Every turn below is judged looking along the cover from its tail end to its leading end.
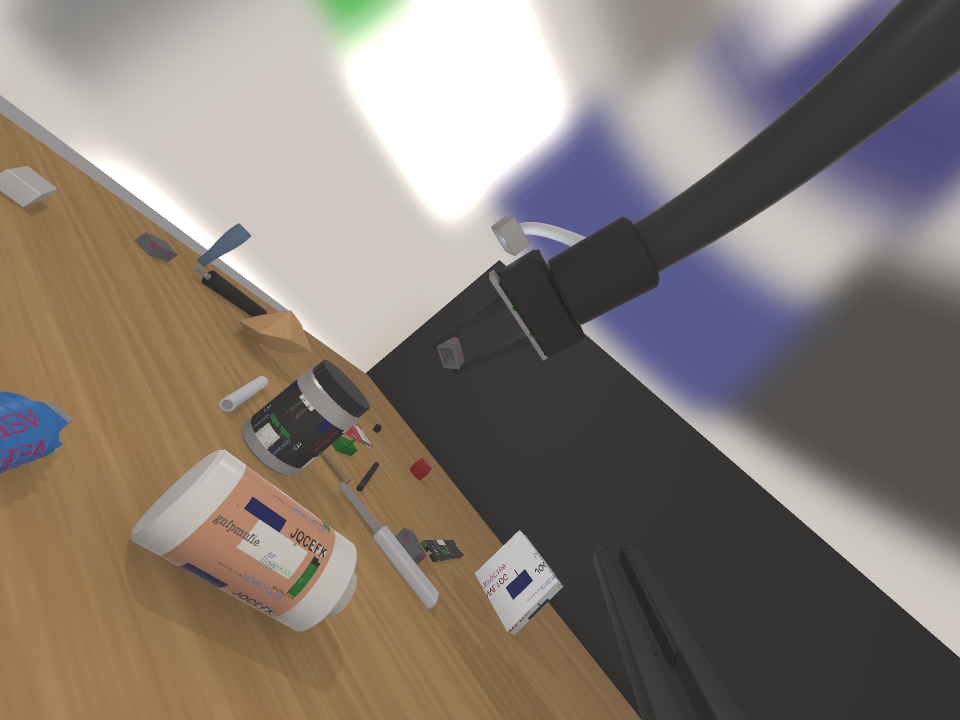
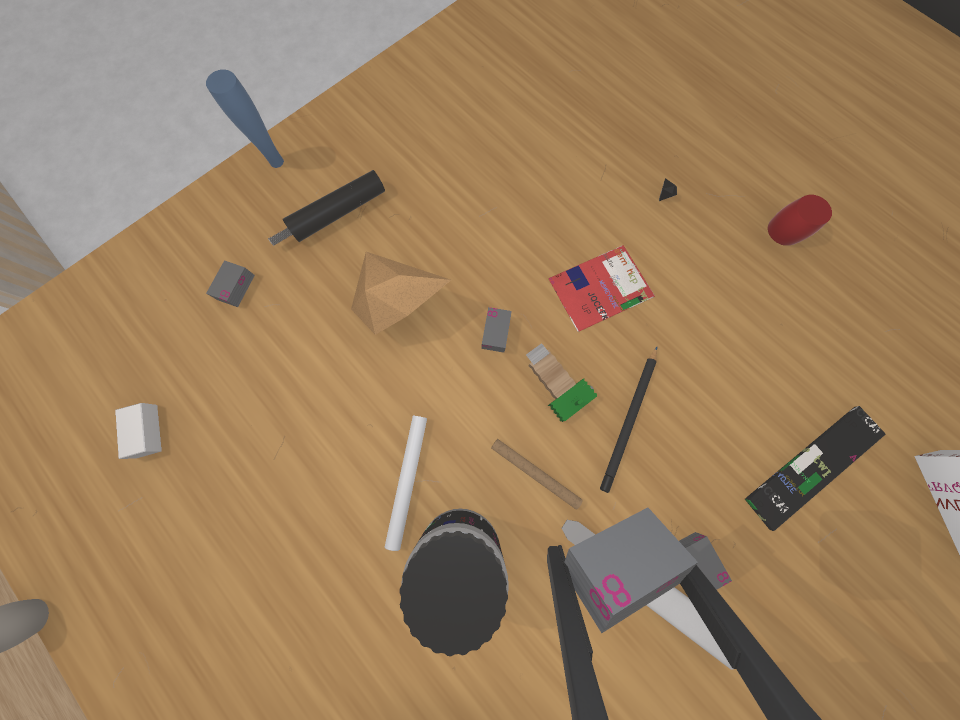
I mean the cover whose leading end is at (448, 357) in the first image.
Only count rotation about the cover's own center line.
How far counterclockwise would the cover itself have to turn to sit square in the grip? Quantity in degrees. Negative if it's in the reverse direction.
-25

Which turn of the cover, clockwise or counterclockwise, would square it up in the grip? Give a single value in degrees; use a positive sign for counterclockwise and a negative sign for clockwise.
-25
